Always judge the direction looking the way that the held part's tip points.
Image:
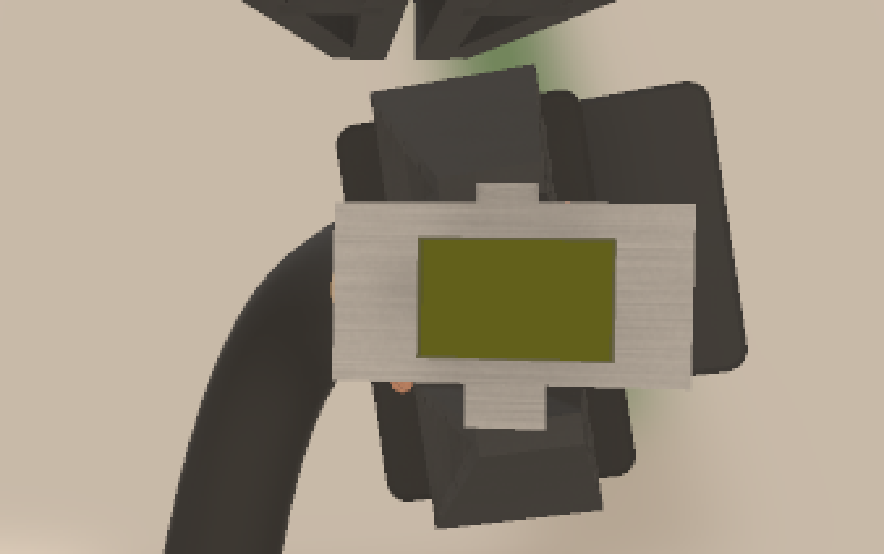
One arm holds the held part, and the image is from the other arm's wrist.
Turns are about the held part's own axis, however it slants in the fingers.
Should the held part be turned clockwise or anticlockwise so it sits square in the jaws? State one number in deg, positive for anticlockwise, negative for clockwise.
-9
